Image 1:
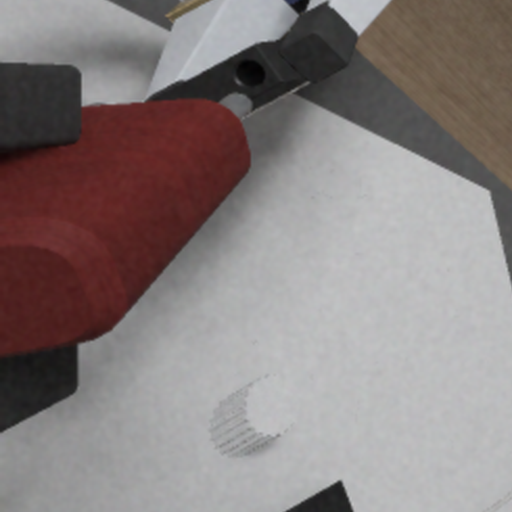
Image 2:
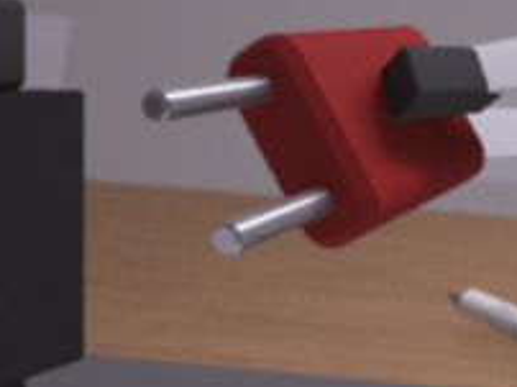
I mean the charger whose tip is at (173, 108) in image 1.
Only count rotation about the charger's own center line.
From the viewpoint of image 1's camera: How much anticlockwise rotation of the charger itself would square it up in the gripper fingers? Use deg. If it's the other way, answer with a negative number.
-5
